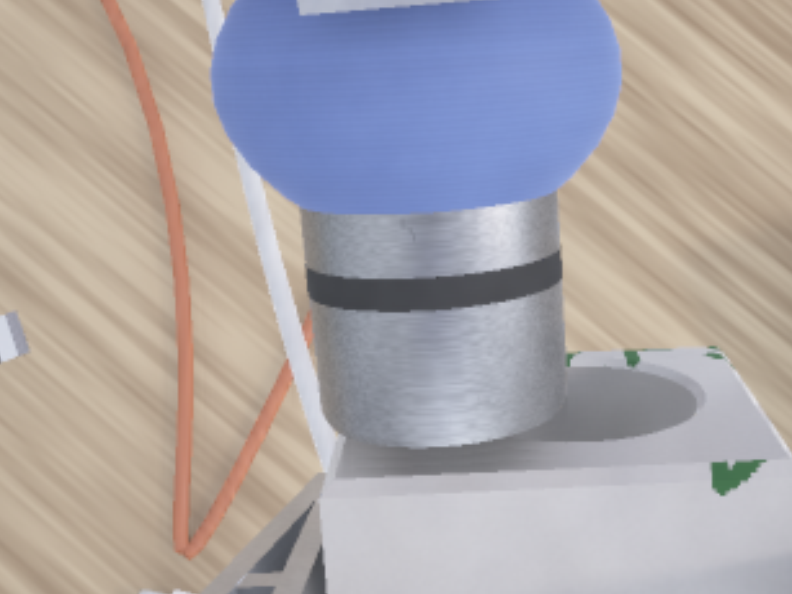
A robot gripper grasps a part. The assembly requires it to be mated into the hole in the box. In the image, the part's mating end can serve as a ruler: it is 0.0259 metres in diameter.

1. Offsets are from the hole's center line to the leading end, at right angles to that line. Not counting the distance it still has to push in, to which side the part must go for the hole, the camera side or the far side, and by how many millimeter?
To the far side, 11.5 mm.
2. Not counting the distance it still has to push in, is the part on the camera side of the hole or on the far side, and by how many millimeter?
On the camera side, 11.5 mm.
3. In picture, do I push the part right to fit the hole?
Yes
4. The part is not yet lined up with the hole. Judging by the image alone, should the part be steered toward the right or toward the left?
Toward the right
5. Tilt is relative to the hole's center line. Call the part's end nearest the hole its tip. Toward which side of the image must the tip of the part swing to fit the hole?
Left
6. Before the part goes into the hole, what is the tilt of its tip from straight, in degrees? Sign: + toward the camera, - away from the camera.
+2.2°
